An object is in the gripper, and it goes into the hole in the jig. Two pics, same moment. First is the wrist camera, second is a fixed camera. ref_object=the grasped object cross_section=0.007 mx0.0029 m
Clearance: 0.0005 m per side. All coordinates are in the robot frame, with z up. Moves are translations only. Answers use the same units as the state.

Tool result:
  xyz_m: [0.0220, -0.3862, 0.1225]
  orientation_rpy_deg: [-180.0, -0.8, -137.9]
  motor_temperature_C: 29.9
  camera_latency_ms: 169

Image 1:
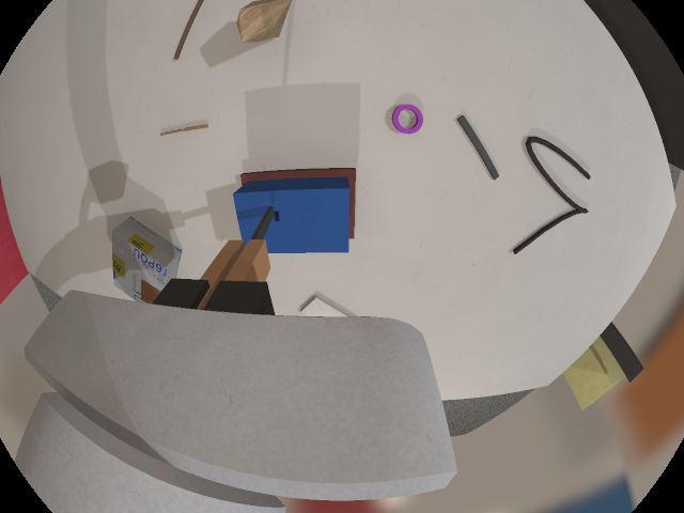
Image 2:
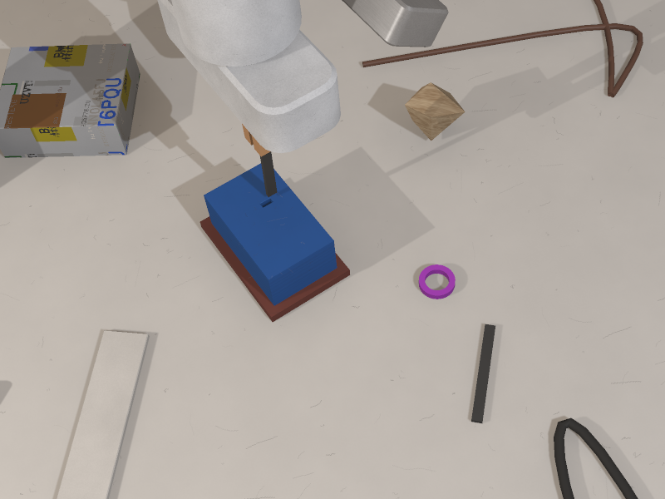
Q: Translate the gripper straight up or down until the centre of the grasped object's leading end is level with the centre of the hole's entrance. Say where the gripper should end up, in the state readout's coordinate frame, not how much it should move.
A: [0.0220, -0.3862, 0.1189]

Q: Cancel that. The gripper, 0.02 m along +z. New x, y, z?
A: [0.0220, -0.3862, 0.1425]
